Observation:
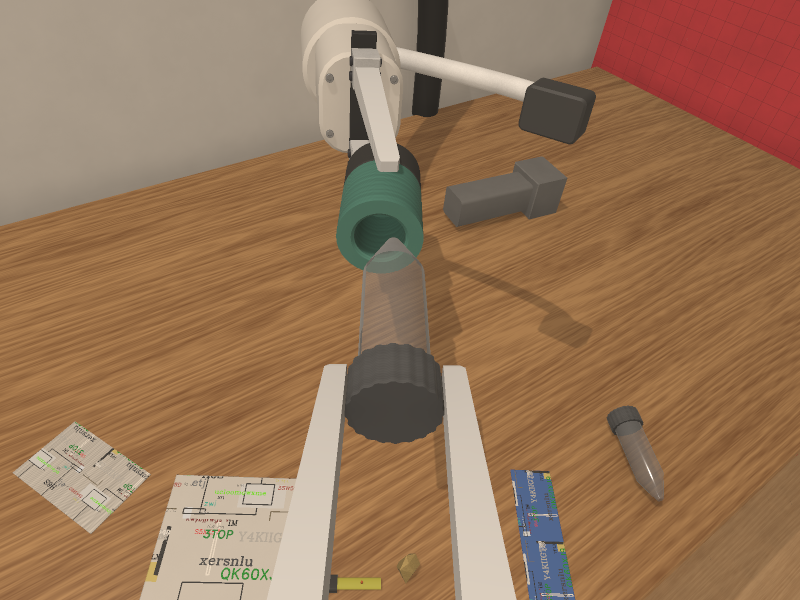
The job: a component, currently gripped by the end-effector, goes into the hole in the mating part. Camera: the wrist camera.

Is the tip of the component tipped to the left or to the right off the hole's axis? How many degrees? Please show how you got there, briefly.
Tip at (393, 243)
50 mm back along its center line: (394, 340)
If it were straight, that would be at (391, 338)
The difference has a component of 2.6 px to the right
At about 3.34 px/mm, that's 2.6 / 3.34 = 0.8 mm
Its back end leans asin(0.8 / 50) = 1° that way, so its tip points to the left
Answer: 1° left
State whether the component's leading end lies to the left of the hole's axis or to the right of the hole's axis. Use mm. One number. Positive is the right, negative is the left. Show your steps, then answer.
Tip at (393, 243), hole at (379, 238)
Gap along the axis ≈ 25.9 mm
Pushed straight in, it lands at (394, 206)
Its miss has a component of 13.3 px to the right
Scale that way ≈ 2.44 px/mm
Offset = 13.3 / 2.44 = 5.5 mm
Answer: 5.5
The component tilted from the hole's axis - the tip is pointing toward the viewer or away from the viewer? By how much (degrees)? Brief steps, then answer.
If it were straight, the component would be seen about 34° from end-on
It's seen about 35° from end-on
Its back end leans 35 - 34 = 1° away from the viewer, so its tip points toward the viewer
Answer: 1° toward
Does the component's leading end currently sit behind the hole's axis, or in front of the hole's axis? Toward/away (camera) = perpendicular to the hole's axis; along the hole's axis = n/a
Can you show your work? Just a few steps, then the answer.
Tip at (393, 243), hole at (379, 238)
Gap along the axis ≈ 25.9 mm
Pushed straight in, it lands at (394, 206)
Its miss has a component of 32.5 px toward the viewer
Scale that way ≈ 2.08 px/mm
Offset = 32.5 / 2.08 = 15.6 mm
Answer: In front
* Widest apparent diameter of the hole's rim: 52 px
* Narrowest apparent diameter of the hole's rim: 43 px
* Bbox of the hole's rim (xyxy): [354, 216, 405, 259]
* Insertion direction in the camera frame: [0.01, -0.65, 0.76]
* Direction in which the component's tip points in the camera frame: [-0.01, -0.66, 0.75]
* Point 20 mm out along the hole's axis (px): (378, 267)
